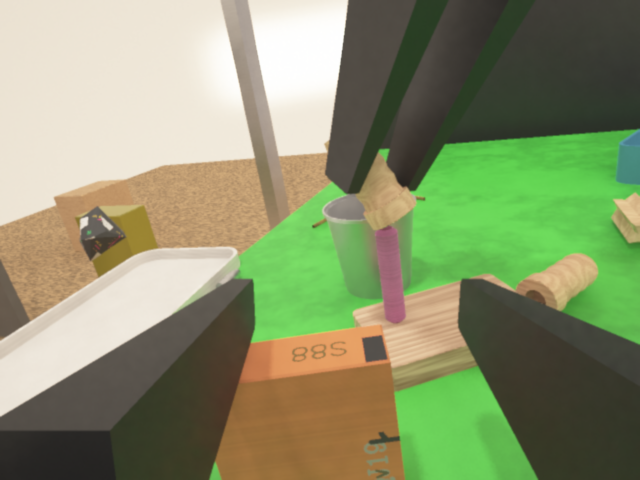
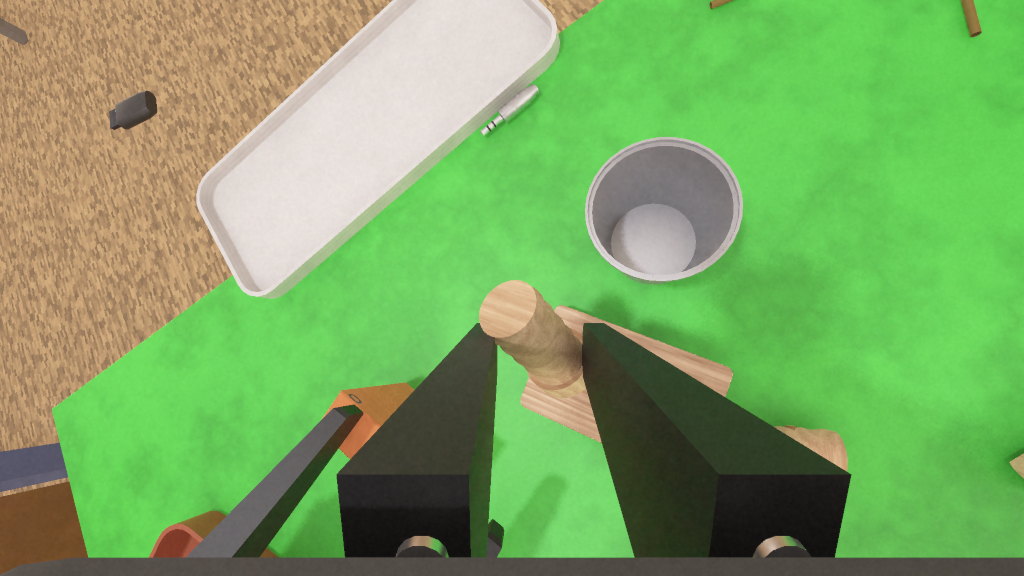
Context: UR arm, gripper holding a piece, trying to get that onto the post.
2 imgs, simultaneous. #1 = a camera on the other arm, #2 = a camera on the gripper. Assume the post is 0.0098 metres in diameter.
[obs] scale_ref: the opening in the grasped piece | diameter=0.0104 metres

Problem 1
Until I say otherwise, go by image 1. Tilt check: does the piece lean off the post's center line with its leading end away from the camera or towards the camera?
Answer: Towards

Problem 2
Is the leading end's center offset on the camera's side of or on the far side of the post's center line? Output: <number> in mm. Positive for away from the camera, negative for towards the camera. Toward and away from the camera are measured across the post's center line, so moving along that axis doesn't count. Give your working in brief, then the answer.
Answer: Leading end at (394, 216), post at (385, 227)
Gap along the axis ≈ 5.4 mm
Pushed straight on, it lands at (395, 228)
Its miss has a component of 1.4 px towards the camera
Scale that way ≈ 0.84 px/mm
Offset = 1.4 / 0.84 = 1.7 mm
Answer: -1.7

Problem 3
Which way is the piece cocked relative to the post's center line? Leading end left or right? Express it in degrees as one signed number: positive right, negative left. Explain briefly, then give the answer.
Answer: Leading end at (394, 216)
20 mm back along its center line: (369, 176)
If it were straight, that would be at (390, 170)
The difference has a component of 21.2 px left
At about 2.44 px/mm, that's 21.2 / 2.44 = 8.7 mm
Its rear end leans asin(8.7 / 20) = 26° that way, so its leading end points right
Answer: 26

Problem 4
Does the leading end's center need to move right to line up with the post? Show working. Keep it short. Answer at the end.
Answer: Leading end at (394, 216), post at (385, 227)
Gap along the axis ≈ 5.4 mm
Pushed straight on, it lands at (395, 228)
Its miss has a component of 10.2 px right
Scale that way ≈ 2.33 px/mm
Offset = 10.2 / 2.33 = 4.4 mm
Answer: No
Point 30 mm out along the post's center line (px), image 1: (378, 159)
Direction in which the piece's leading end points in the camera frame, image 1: [0.55, 0.82, 0.16]
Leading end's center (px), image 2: (565, 366)
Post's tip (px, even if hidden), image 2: (561, 354)
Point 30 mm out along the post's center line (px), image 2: (546, 353)
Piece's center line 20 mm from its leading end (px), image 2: (541, 342)
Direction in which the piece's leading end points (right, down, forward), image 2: [0.46, 0.50, 0.73]
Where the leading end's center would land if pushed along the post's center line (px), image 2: (567, 366)

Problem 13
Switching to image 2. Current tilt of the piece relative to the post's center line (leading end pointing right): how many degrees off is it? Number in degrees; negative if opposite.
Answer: 14
